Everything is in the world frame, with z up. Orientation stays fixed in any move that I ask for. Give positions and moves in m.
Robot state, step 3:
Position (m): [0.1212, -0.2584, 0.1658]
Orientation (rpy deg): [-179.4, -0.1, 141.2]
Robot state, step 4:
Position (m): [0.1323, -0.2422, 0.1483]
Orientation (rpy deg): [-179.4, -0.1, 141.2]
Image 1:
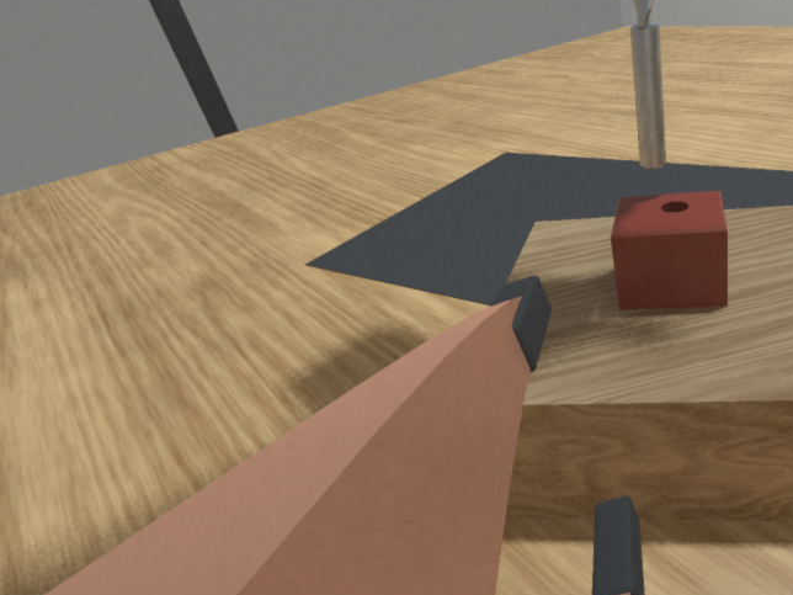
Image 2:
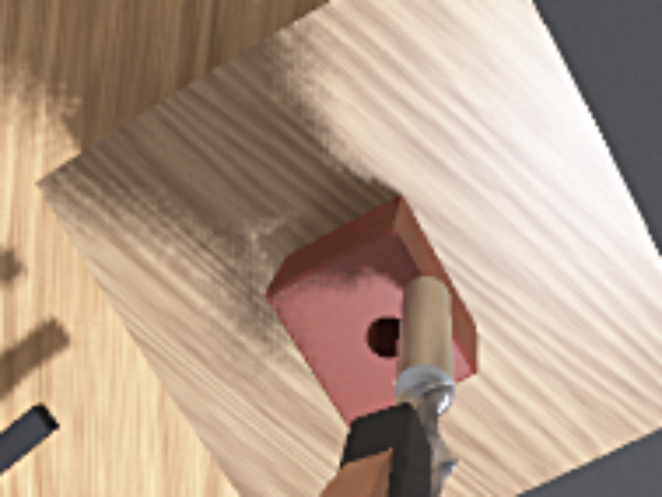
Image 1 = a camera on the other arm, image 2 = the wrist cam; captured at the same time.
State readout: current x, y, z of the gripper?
[0.1323, -0.2422, 0.1483]

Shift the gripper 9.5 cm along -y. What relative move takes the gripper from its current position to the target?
[0.0000, -0.0950, 0.0000]
